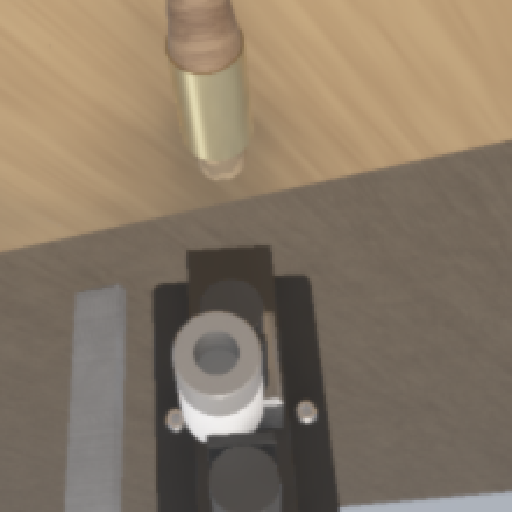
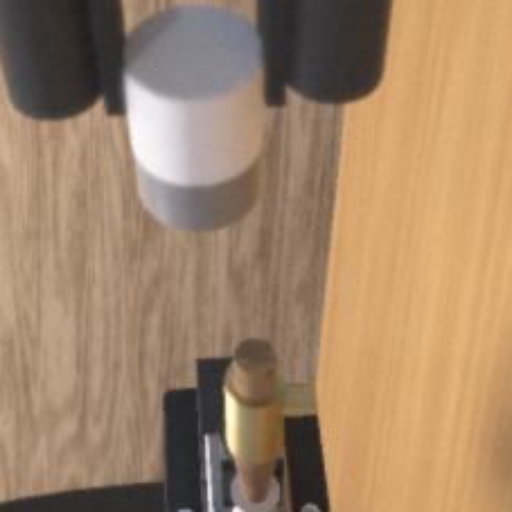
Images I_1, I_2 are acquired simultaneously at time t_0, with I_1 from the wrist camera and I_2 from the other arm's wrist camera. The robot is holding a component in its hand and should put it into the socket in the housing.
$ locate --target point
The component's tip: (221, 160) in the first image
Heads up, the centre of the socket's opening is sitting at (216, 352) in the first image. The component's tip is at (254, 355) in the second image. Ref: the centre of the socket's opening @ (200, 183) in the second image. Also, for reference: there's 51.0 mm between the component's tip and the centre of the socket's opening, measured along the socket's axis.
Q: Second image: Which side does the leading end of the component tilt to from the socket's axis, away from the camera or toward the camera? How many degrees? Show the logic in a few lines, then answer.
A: Leading end at (254, 355)
50 mm back along its center line: (255, 490)
If it were straight, that would be at (254, 481)
The difference has a component of 8.7 px toward the camera
At about 4.87 px/mm, that's 8.7 / 4.87 = 1.8 mm
Its tail end leans asin(1.8 / 50) = 2° that way, so its leading end points away from the camera
=> 2° away

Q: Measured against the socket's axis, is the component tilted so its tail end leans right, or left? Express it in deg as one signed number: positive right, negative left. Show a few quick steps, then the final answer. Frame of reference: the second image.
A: Leading end at (254, 355)
50 mm back along its center line: (255, 490)
If it were straight, that would be at (254, 481)
The difference has a component of 0.4 px right
At about 4.98 px/mm, that's 0.4 / 4.98 = 0.1 mm
Its tail end leans asin(0.1 / 50) = 0° that way
=> 0

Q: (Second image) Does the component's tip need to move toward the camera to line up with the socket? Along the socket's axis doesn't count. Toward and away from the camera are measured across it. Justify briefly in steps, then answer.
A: The second image: leading end at (254, 355), socket at (200, 183)
The first image: leading end at (221, 160), socket at (216, 352)
Let g be the gap along the axis, d the offset away from the second image's camera, and s the offset to the right in the second image
s ≈ 7.3 mm
In the second image it looks 29.2 mm out along the axis: 0.63 g - 0.78 d + 0.03 s = 29.2
In the first image it looks 4.1 mm across the axis (right is positive): 1.0 d + 0.01 s = 4.1
Solving: g = 51.0 mm, d = 4.0 mm
=> Yes

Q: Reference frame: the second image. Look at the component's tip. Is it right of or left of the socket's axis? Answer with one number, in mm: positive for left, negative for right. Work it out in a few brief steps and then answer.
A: Leading end at (254, 355), socket at (200, 183)
Gap along the axis ≈ 51.0 mm
Pushed straight in, it lands at (255, 158)
Its miss has a component of 55.9 px right
Scale that way ≈ 7.67 px/mm
Offset = 55.9 / 7.67 = 7.3 mm
=> -7.3
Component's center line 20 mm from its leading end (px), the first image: (209, 80)
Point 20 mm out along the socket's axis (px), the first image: (210, 302)
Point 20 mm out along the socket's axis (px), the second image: (205, 271)
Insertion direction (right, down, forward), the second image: [-0.07, -0.69, -0.72]
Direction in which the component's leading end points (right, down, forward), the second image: [-0.07, -0.71, -0.70]
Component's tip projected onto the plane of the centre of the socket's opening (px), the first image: (234, 311)

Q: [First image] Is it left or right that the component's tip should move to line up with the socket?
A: Left

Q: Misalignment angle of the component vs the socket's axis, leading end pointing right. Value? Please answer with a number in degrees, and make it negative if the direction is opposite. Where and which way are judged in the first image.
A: 2
